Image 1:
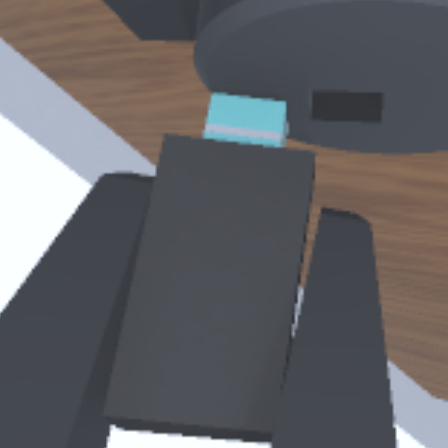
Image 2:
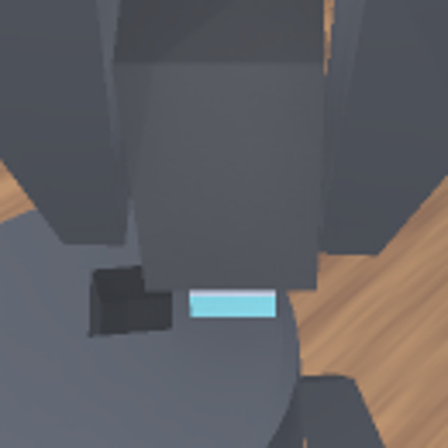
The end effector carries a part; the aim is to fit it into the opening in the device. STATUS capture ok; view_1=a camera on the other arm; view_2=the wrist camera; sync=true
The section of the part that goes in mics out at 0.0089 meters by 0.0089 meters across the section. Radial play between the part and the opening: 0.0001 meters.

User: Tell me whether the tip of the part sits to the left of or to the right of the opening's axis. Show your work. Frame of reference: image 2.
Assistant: Tip at (234, 284), opening at (131, 299)
Gap along the axis ≈ 1.3 mm
Pushed straight in, it lands at (235, 291)
Its miss has a component of 103.7 px to the right
Scale that way ≈ 9.18 px/mm
Offset = 103.7 / 9.18 = 11.3 mm
Final answer: Right
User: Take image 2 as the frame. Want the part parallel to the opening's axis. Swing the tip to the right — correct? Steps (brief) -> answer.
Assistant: Tip at (234, 284)
30 mm back along its center line: (223, 81)
If it were straight, that would be at (201, 82)
The difference has a component of 21.5 px to the right
At about 11.27 px/mm, that's 21.5 / 11.27 = 1.9 mm
Its tail end leans asin(1.9 / 30) = 4° that way, so its tip points to the left
Final answer: Yes
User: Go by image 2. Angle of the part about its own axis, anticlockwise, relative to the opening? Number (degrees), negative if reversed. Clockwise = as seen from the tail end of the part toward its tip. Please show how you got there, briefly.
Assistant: Across its tip, its midline runs from (195, 284) to (273, 284)
Matched to the opening, that would run from (195, 286) to (273, 282)
So it's rolled about 4° clockwise
Final answer: -4
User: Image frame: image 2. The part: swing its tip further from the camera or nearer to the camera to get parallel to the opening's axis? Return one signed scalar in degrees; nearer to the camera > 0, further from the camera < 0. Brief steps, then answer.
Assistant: Tip at (234, 284)
30 mm back along its center line: (223, 81)
If it were straight, that would be at (201, 82)
The difference has a component of 3.7 px nearer to the camera
At about 7.86 px/mm, that's 3.7 / 7.86 = 0.5 mm
Its tail end leans asin(0.5 / 30) = 1° that way, so its tip points further from the camera
Final answer: 1
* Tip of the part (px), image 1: (251, 111)
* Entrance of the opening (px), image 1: (345, 107)
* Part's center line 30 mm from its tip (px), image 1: (206, 361)
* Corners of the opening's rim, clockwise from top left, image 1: (306, 90), (382, 93), (381, 122), (310, 120)
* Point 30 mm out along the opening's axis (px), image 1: (330, 354)
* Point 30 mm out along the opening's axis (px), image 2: (76, 102)
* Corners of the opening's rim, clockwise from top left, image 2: (91, 270), (172, 262), (173, 329), (88, 337)
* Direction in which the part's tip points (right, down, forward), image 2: [0.00, 0.60, 0.80]
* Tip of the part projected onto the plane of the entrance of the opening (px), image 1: (252, 102)
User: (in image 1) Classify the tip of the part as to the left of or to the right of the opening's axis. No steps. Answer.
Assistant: Left
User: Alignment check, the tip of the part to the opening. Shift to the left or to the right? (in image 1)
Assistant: Right
